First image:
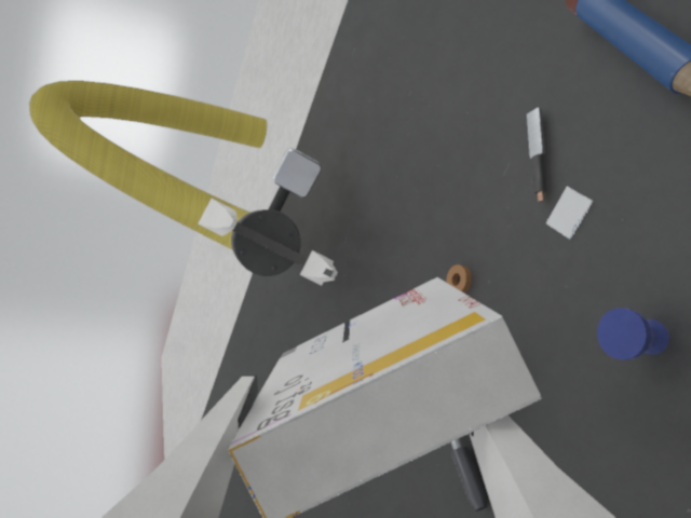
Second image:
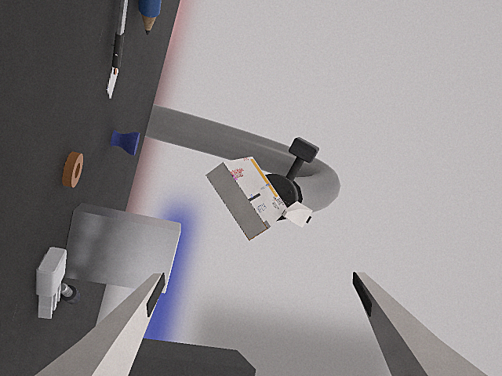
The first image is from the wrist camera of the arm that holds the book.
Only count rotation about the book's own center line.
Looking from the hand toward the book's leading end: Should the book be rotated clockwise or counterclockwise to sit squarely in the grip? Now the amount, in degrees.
clockwise, 25.9°
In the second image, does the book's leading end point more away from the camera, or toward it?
toward
